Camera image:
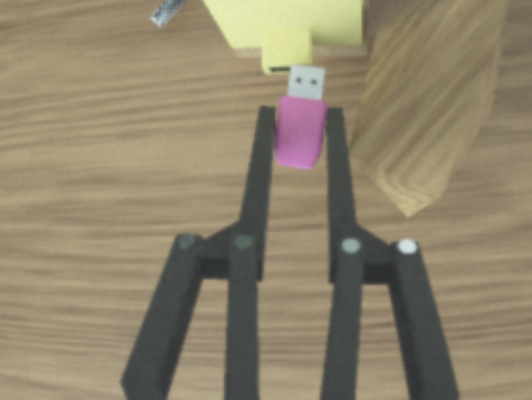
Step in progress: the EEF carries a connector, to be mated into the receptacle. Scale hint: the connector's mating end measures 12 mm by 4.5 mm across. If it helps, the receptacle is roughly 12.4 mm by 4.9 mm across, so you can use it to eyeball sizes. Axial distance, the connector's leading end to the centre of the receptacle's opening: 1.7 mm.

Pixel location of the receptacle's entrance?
x=287, y=69
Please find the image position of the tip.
x=308, y=67
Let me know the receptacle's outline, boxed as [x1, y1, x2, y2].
[269, 66, 304, 71]
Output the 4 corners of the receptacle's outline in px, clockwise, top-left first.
x=269, y=67, x=303, y=66, x=304, y=71, x=271, y=71
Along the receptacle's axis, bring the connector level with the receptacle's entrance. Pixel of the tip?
x=308, y=63
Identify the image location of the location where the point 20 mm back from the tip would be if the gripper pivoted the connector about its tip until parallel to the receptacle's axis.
x=307, y=122
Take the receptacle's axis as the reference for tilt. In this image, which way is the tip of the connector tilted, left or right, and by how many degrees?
Right, 6 degrees
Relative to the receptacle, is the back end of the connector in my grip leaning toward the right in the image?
No
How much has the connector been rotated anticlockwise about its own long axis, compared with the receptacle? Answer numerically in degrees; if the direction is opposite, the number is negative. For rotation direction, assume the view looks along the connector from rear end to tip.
-5
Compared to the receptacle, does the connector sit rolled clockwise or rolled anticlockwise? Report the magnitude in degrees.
5° clockwise
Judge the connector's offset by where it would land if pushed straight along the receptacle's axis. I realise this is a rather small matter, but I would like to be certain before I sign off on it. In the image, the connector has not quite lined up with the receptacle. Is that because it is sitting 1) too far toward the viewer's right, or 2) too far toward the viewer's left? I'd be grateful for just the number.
1
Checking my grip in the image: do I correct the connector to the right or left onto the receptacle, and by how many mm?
Left, 7 mm
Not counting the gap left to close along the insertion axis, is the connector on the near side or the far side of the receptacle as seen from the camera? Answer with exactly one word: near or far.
near
